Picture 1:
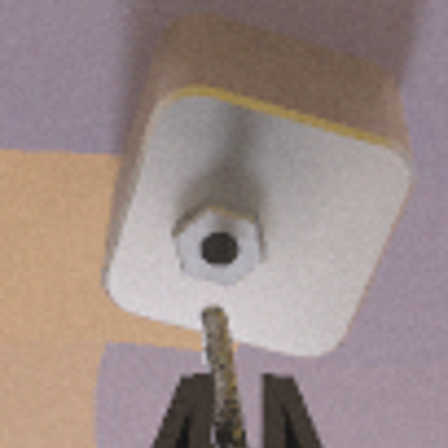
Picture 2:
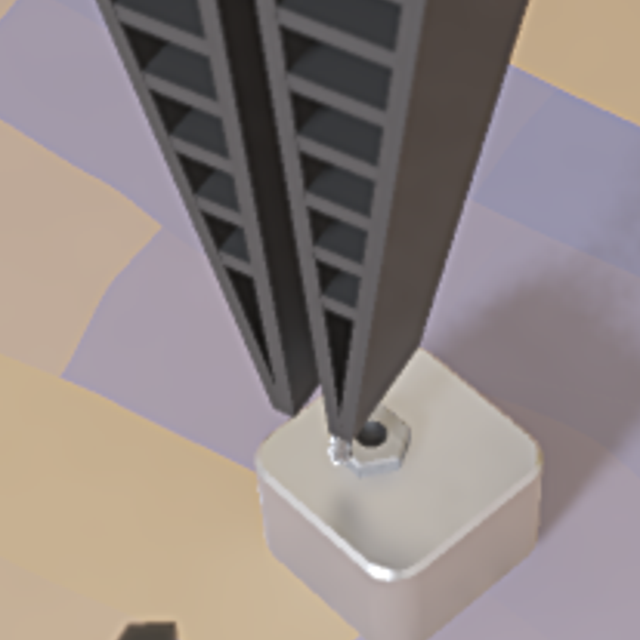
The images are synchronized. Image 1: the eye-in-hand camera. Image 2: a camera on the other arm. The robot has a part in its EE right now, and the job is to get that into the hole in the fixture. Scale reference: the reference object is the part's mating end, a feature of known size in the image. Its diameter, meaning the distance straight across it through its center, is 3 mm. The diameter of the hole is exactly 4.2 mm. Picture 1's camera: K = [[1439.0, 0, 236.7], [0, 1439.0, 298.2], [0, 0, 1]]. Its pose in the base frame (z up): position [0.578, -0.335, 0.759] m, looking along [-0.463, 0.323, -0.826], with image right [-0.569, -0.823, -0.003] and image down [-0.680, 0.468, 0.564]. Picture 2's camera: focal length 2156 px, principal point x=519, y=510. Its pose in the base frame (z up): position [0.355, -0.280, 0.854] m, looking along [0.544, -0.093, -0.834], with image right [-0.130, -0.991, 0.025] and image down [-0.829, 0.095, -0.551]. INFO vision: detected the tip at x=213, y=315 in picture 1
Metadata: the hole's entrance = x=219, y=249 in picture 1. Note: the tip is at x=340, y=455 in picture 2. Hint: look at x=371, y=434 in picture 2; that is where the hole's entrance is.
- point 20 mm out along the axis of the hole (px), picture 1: x=216, y=364
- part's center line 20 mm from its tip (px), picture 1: x=231, y=438
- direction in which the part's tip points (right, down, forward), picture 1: [-0.10, -0.57, 0.82]
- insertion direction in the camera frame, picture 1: [0.00, -0.56, 0.83]
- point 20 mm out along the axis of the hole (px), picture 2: x=365, y=336
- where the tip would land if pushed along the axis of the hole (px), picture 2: x=341, y=468
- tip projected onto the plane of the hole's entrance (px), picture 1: x=213, y=299

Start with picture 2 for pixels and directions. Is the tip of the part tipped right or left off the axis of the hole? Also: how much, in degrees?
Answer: Unclear from this view: somewhere between 12.0° left and 15.0° right. A closer look or another angle would help.

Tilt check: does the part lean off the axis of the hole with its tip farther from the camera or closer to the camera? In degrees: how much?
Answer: Can't tell exactly from this view: probably between 6.0° closer and 28.0° farther. I'd look again from closer, or from another side.

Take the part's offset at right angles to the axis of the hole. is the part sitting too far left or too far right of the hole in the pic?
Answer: too far left

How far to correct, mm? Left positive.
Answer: -4.0 mm

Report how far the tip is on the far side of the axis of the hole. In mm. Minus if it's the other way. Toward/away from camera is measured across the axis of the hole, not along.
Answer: -5.0

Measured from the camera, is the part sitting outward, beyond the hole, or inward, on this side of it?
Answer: Inward
